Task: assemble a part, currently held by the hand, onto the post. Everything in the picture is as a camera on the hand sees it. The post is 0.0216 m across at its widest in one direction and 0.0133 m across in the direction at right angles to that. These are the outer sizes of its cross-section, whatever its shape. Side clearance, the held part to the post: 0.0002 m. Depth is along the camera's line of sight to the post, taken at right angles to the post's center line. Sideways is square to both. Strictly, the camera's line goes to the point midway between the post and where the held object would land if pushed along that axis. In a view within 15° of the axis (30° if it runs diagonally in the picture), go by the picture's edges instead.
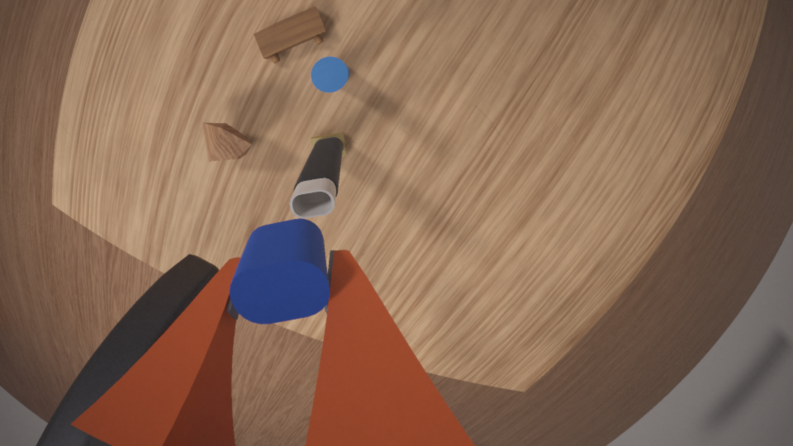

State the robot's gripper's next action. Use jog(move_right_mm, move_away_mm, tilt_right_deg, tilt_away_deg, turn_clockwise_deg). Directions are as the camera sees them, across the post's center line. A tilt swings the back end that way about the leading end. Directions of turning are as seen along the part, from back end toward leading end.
jog(5.1, 8.6, -4, 8, -1)
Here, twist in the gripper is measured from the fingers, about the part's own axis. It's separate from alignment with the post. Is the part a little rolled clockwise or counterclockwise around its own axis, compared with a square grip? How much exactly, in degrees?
counterclockwise, 1 degree
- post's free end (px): (311, 204)
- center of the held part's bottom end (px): (285, 245)
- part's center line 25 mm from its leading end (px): (279, 288)
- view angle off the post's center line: 24 degrees
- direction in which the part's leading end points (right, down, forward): [-0.25, -0.35, 0.90]
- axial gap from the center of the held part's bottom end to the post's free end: 54.4 mm
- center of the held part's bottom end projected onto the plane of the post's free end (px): (306, 184)
